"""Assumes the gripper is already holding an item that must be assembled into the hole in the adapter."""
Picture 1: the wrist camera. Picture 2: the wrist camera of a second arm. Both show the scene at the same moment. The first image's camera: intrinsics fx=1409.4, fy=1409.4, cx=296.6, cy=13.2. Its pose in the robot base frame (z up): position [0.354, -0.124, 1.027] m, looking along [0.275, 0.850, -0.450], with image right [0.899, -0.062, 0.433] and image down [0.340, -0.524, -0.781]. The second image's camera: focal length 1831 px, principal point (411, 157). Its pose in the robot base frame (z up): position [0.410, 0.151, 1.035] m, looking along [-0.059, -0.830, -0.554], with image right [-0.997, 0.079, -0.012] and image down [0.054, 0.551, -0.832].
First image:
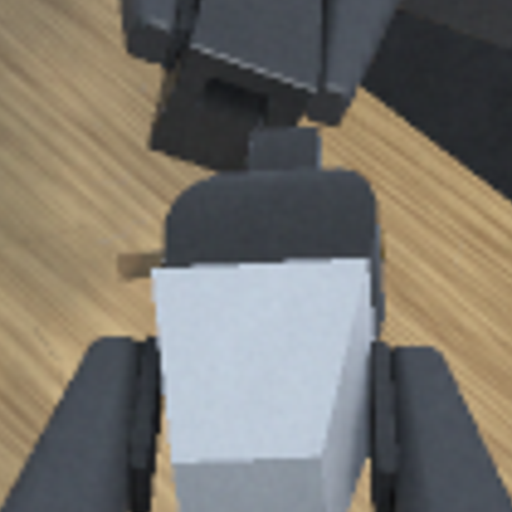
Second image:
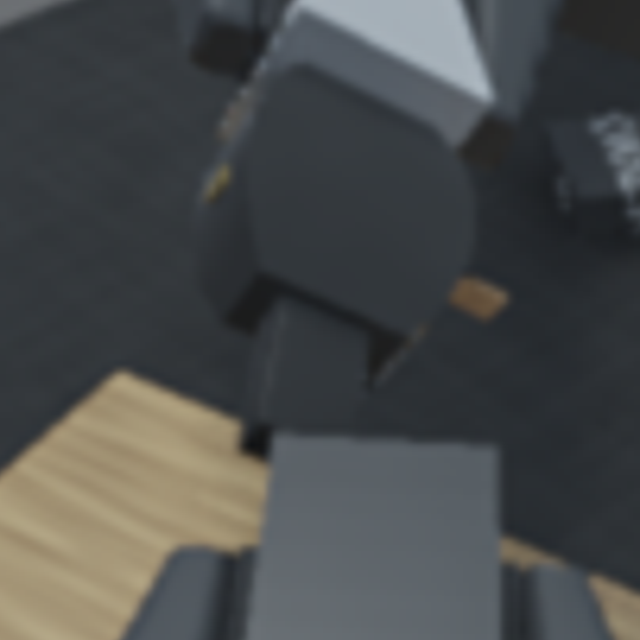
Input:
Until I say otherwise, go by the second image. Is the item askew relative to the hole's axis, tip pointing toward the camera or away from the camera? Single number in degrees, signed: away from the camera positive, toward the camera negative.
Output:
+8.7
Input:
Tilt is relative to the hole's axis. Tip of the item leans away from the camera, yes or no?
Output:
Yes
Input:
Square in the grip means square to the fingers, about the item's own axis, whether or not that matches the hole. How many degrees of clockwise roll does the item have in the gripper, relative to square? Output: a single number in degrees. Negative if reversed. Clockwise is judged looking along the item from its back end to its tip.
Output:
-6.7
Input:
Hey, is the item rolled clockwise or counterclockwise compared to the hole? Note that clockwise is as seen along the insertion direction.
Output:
Counterclockwise
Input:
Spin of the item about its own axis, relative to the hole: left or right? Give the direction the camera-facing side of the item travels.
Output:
Right
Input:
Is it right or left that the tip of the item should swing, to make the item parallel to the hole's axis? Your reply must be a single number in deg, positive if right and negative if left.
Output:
+2.5
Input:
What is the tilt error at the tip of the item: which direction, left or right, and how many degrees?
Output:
Left, 2.5°
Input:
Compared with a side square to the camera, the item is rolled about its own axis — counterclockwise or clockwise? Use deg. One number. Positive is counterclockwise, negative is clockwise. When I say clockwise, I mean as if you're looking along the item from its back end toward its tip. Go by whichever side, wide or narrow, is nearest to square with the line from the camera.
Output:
+21.0
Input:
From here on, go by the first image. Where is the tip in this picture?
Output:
(287, 143)
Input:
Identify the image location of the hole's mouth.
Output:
(236, 102)
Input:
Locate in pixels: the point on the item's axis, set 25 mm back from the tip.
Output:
(278, 238)
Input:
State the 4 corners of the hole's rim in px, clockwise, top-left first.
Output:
(209, 75), (276, 99), (262, 129), (195, 105)
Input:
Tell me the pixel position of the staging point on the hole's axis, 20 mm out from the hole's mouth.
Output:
(222, 191)
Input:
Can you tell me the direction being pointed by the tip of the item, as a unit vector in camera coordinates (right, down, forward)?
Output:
[0.04, -0.37, 0.93]
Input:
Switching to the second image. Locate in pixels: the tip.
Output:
(294, 456)
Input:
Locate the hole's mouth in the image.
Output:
(385, 497)
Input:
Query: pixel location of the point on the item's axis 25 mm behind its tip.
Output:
(327, 260)
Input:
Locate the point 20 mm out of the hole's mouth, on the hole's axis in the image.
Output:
(393, 352)
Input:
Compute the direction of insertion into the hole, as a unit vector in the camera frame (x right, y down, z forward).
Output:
[-0.02, 0.52, -0.85]
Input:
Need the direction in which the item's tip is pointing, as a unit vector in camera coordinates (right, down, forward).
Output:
[-0.08, 0.64, -0.76]
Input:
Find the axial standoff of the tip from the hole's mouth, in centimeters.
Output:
0.48 cm
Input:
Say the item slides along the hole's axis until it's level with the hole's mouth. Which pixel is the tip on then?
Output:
(289, 494)
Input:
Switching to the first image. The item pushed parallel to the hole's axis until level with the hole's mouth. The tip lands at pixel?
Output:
(288, 123)
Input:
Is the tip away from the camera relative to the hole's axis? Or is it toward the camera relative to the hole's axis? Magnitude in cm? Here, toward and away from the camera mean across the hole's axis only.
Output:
Away, 0.25 cm
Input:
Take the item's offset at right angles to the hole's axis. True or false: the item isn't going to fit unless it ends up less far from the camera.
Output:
True
